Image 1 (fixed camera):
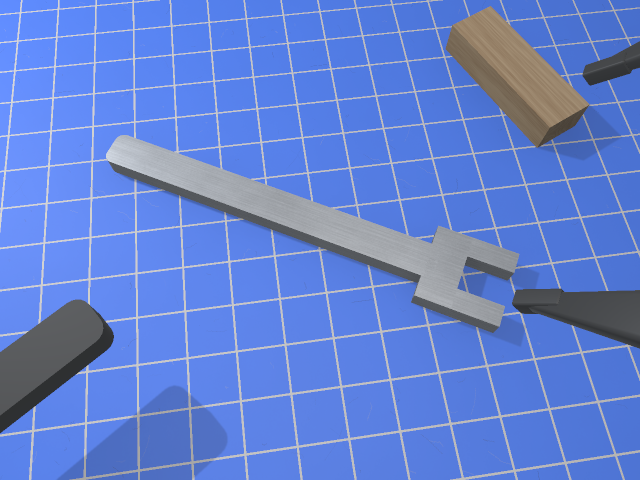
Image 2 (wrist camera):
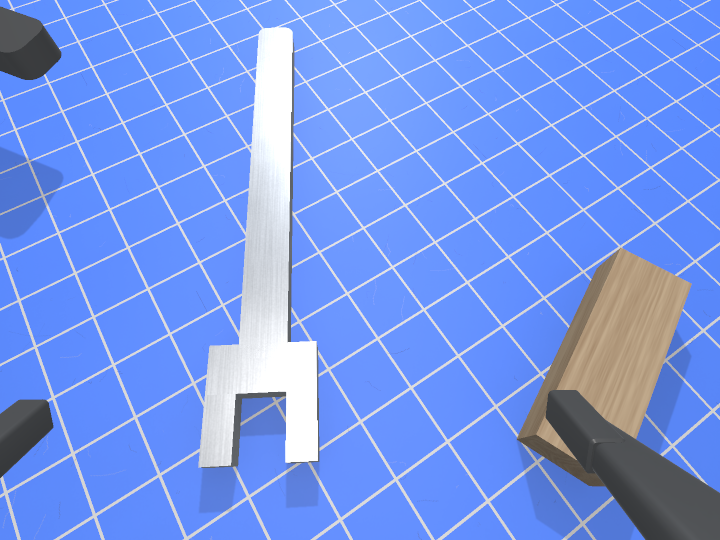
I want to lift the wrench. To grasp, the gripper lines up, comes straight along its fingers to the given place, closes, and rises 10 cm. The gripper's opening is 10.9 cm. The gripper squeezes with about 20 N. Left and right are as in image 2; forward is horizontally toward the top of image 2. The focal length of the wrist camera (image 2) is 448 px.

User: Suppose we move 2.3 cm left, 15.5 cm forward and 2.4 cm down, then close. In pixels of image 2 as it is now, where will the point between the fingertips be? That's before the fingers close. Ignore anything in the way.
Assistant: [273, 31]

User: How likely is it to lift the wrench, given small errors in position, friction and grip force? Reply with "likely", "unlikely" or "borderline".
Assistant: unlikely

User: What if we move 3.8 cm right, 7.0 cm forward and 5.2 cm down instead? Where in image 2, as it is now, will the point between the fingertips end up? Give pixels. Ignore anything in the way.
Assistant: [422, 244]

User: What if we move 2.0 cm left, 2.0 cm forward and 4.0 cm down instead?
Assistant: [255, 360]

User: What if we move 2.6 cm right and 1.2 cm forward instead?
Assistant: [416, 354]
